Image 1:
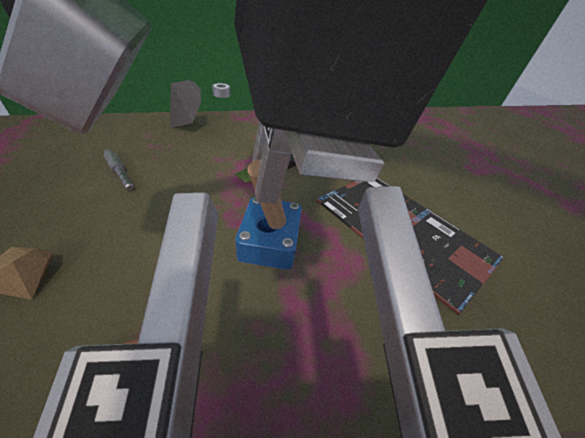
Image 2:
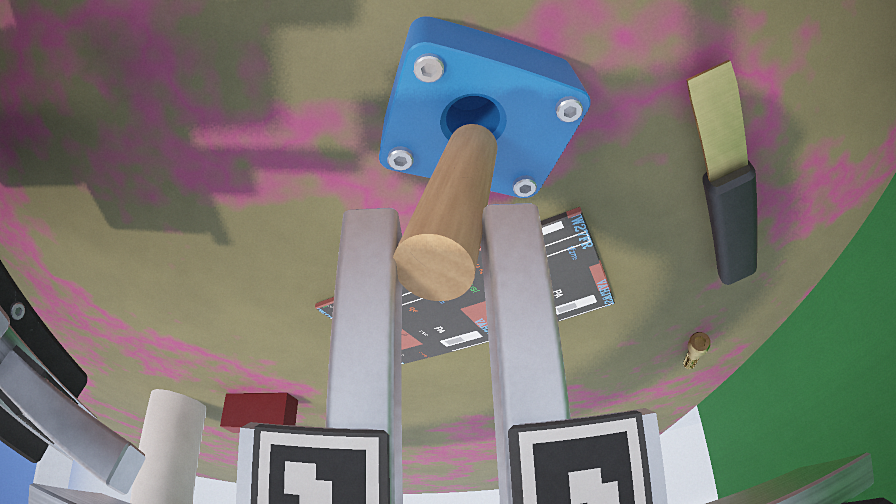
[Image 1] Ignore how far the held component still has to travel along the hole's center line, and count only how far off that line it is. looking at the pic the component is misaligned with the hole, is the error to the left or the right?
to the right
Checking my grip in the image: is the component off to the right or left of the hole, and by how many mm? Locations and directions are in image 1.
Right, 6 mm
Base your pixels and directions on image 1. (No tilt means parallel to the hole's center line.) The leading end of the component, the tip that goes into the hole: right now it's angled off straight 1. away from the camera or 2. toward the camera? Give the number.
1
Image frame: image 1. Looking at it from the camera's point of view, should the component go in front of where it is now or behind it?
front
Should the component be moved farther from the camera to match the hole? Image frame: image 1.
No
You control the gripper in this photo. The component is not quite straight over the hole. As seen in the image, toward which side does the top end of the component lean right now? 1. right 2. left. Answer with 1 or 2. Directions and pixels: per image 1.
2
